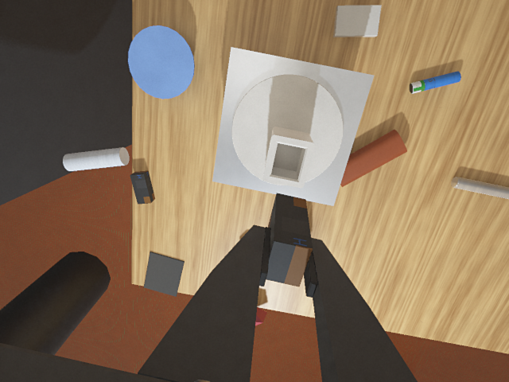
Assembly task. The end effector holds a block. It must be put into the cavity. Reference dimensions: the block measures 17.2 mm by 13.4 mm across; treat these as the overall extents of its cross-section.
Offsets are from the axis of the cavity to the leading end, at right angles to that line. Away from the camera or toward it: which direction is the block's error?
Toward the camera.
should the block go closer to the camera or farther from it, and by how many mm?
farther from the camera, 1.4 mm
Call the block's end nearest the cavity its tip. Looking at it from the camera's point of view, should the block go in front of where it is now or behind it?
behind
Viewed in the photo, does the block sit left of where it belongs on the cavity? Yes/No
Yes
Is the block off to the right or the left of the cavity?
It's off to the left.
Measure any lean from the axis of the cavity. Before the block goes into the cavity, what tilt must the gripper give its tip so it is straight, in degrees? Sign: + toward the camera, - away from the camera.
-3.9°
